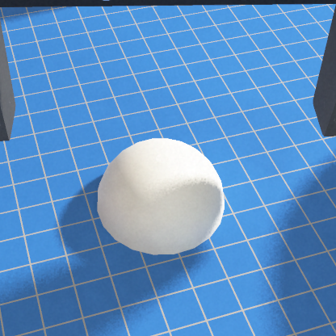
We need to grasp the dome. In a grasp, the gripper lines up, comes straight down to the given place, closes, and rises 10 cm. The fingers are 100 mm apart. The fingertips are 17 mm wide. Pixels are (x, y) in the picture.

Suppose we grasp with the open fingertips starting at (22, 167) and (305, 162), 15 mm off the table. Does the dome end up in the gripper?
No.
